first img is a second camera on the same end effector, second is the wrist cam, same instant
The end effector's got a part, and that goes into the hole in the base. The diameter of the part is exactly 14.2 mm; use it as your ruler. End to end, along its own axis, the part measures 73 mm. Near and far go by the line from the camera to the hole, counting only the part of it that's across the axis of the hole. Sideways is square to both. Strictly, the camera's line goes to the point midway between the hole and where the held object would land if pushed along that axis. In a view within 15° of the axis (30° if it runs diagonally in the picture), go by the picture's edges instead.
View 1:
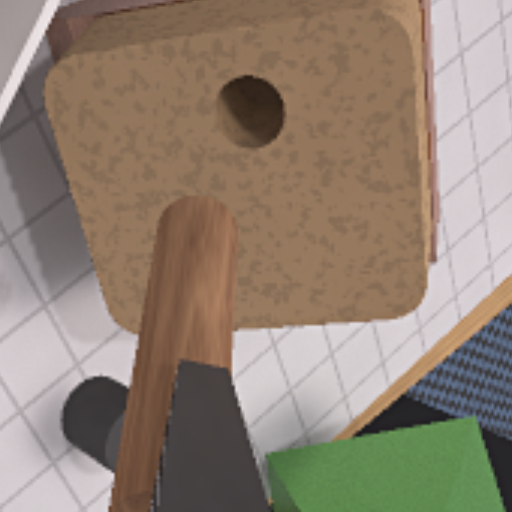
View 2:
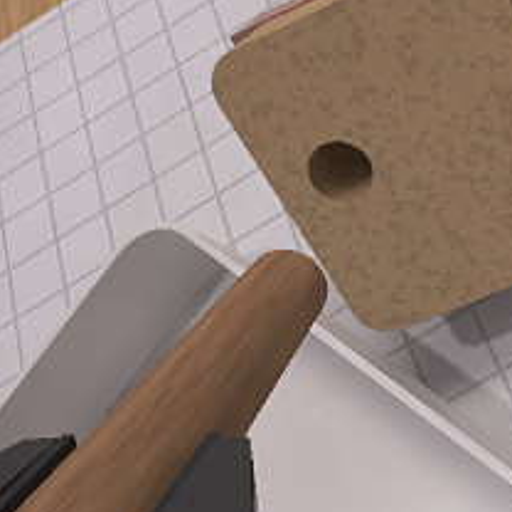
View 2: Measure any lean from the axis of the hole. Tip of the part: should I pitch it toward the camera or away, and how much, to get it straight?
Toward, 7°

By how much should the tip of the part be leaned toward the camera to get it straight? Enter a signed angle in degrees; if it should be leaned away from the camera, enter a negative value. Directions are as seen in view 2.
7°

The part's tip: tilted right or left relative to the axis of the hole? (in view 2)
right

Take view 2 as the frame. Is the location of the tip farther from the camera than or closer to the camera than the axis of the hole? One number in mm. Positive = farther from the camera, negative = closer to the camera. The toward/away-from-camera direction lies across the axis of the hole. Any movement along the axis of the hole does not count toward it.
-0.6

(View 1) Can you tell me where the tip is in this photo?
[197, 233]

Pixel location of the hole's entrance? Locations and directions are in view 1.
[249, 113]

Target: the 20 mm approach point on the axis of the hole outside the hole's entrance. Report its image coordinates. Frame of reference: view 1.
[232, 151]

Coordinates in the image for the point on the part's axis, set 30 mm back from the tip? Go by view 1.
[186, 330]

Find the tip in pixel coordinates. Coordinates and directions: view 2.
[287, 287]

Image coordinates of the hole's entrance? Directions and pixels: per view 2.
[340, 172]

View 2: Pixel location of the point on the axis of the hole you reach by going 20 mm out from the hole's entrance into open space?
[322, 208]

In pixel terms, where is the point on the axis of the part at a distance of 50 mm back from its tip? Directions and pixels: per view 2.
[161, 451]

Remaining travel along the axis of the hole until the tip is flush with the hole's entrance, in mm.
53.3 mm

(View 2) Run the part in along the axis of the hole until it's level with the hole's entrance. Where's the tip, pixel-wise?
[343, 171]

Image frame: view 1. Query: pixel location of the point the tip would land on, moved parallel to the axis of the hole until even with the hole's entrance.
[249, 117]
